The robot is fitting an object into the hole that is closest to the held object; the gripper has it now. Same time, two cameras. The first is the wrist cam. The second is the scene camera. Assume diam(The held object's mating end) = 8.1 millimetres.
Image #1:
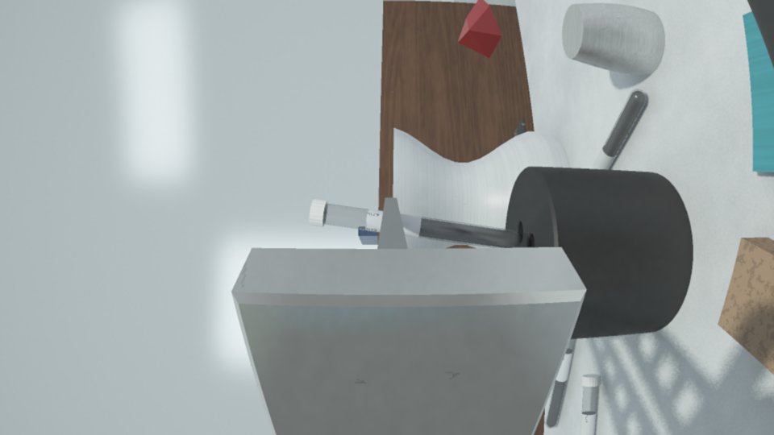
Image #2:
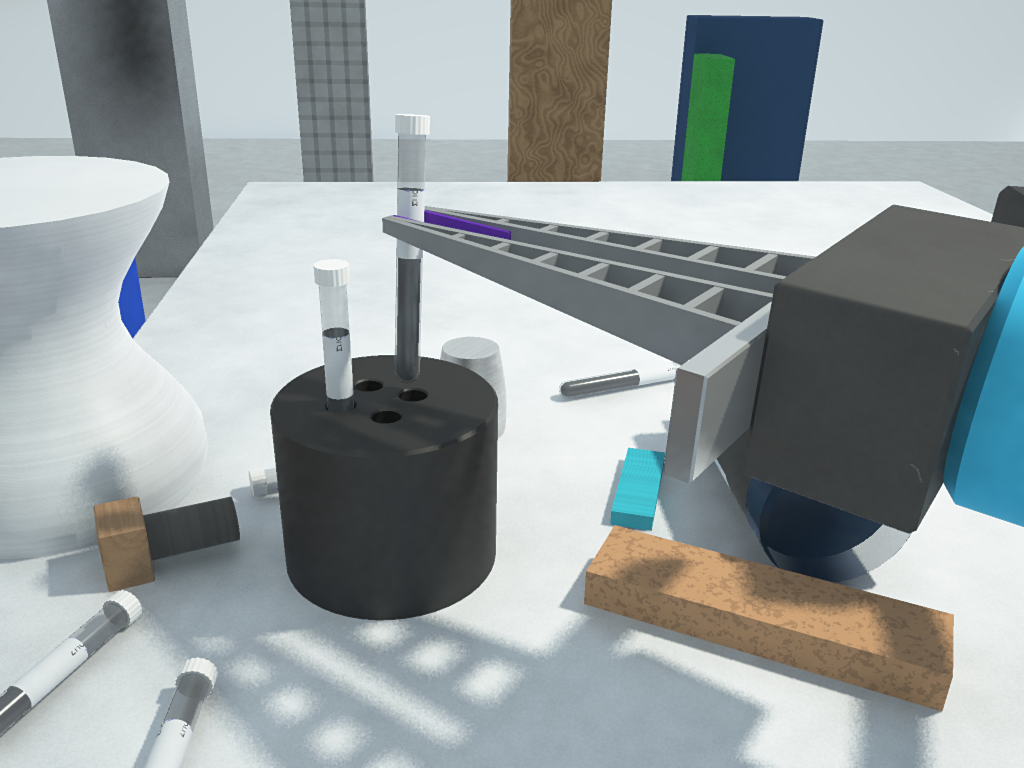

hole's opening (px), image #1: (530, 244)
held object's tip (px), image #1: (520, 241)
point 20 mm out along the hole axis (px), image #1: (481, 244)
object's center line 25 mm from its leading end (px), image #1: (459, 232)
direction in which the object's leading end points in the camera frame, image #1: [0.99, 0.14, 0.00]
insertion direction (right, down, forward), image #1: [1.00, 0.01, -0.02]
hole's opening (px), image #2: (412, 394)
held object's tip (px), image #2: (406, 382)
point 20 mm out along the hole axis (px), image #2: (411, 336)
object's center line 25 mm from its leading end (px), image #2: (408, 306)
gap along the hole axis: 3.5 mm
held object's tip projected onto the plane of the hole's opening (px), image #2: (407, 392)
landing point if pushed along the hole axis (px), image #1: (529, 241)

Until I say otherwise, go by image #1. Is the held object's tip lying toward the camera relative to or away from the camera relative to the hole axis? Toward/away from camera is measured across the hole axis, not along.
away

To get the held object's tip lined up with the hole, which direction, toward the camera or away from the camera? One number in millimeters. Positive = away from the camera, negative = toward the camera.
-2.1

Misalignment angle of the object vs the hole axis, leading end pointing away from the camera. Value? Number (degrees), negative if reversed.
1

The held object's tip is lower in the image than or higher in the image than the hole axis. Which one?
higher

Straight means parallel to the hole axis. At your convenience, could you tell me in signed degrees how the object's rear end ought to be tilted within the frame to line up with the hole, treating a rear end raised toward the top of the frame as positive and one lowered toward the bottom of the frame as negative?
-7°

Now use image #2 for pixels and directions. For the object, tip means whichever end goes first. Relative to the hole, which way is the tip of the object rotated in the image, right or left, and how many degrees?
Left, 3 degrees

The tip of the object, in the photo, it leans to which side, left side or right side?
left
